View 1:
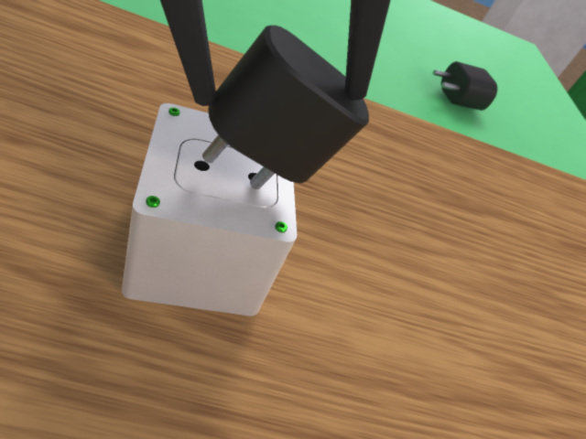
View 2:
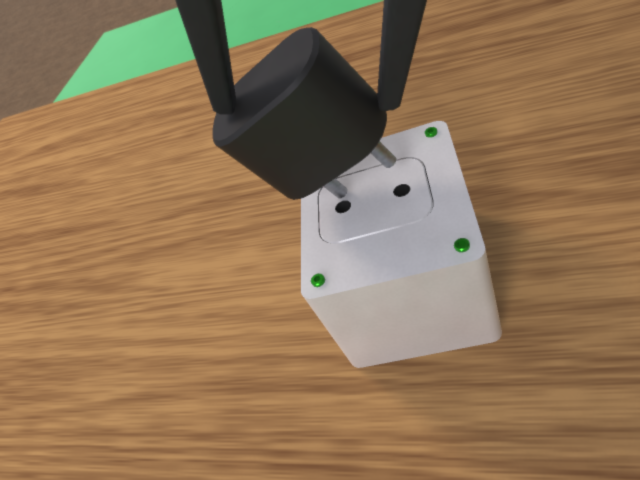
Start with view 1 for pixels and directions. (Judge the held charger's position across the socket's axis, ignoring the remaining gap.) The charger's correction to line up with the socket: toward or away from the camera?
Away
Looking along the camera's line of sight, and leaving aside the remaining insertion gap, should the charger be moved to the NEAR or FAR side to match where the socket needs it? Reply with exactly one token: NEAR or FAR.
FAR
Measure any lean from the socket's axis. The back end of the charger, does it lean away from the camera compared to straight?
Yes
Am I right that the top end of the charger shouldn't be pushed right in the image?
Yes
